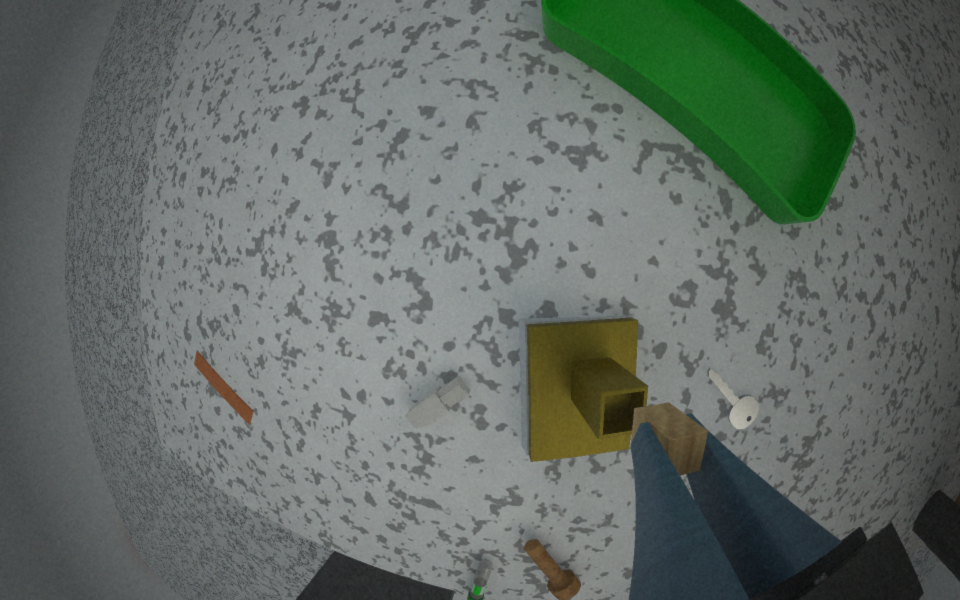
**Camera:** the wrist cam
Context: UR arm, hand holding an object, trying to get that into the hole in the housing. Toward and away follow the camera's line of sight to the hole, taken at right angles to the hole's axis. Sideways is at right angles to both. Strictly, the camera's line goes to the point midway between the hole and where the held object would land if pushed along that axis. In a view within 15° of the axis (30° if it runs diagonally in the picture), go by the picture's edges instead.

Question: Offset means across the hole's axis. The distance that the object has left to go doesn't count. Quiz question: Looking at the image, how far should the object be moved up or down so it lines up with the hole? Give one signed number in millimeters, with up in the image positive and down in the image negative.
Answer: -4 mm
